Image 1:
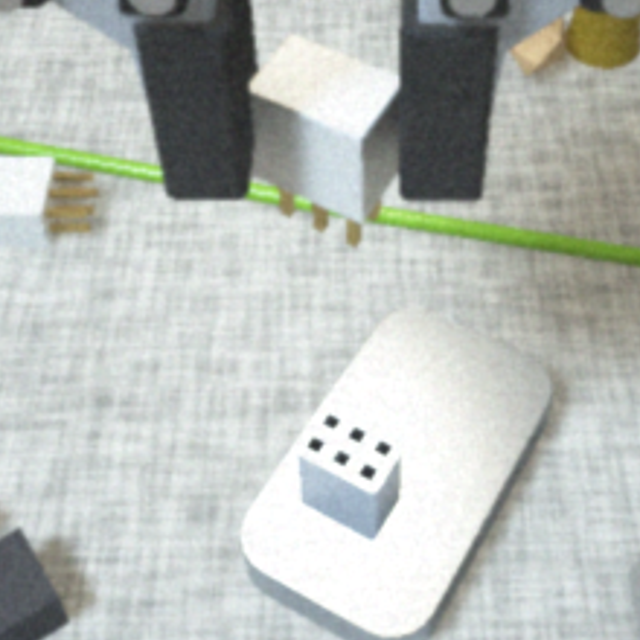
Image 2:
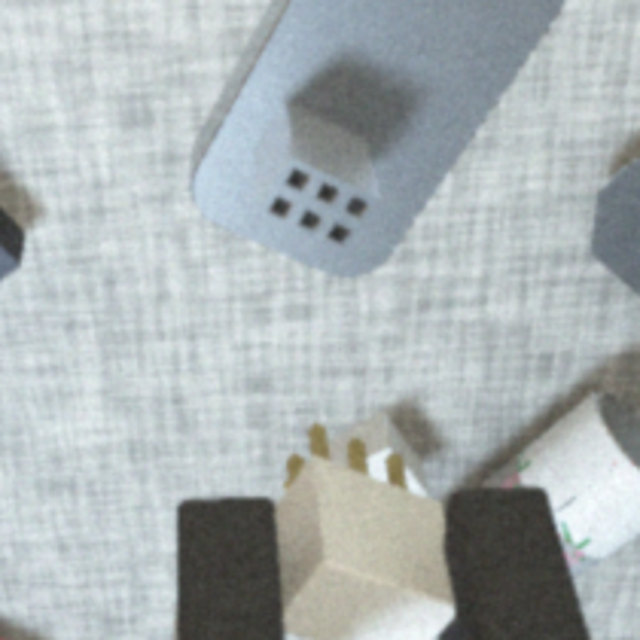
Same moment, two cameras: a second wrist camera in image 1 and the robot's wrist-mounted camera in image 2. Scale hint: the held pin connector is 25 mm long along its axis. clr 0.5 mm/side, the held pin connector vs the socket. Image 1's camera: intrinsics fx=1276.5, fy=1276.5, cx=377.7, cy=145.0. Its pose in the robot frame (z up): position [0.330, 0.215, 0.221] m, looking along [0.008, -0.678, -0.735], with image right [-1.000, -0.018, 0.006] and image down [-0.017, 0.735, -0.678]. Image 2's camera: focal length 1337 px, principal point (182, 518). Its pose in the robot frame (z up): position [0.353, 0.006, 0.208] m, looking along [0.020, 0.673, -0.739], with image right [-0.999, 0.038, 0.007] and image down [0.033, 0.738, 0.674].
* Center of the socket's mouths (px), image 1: (349, 446)
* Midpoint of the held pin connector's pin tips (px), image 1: (330, 213)
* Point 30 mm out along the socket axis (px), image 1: (347, 345)
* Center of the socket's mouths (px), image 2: (318, 207)
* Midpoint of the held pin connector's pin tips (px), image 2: (344, 458)
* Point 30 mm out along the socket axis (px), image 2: (337, 321)
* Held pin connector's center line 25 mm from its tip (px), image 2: (366, 619)
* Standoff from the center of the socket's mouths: 60 mm
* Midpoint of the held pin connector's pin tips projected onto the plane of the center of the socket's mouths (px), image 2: (305, 201)
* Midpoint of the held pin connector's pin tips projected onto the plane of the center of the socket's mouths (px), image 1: (338, 440)
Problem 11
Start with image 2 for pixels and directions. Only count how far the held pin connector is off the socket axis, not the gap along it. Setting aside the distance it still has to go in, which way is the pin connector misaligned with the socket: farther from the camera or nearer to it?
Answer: Nearer
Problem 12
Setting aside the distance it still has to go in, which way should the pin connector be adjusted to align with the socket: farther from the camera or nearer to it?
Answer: Farther
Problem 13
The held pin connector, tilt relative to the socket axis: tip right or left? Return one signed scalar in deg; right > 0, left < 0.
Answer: +1
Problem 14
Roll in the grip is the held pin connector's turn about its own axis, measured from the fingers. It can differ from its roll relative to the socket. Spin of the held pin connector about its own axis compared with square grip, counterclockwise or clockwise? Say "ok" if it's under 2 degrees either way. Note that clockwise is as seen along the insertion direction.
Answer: Clockwise
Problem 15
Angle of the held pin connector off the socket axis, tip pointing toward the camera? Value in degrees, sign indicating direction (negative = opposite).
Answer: +1
